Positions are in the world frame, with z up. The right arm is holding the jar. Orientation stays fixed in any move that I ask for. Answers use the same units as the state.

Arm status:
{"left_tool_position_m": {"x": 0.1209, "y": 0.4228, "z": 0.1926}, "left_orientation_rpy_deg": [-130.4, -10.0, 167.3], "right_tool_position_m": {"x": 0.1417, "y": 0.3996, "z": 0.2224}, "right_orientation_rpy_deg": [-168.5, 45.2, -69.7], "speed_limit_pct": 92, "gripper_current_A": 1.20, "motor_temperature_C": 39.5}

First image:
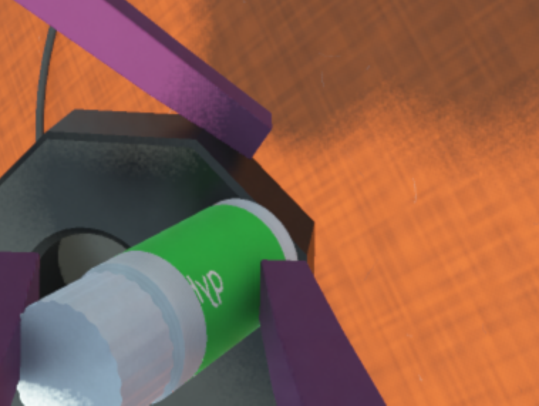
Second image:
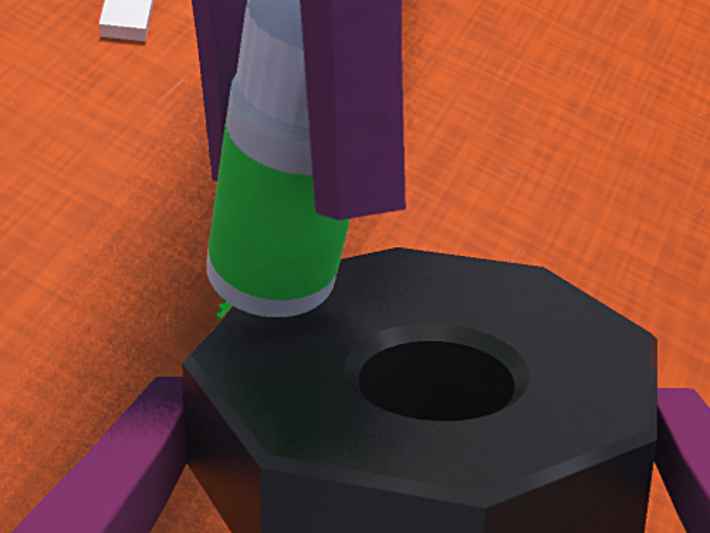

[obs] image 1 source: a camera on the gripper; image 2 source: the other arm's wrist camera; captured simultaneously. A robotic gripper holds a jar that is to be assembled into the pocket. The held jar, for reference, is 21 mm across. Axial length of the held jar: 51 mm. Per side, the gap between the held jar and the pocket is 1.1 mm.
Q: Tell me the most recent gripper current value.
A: 1.20 A
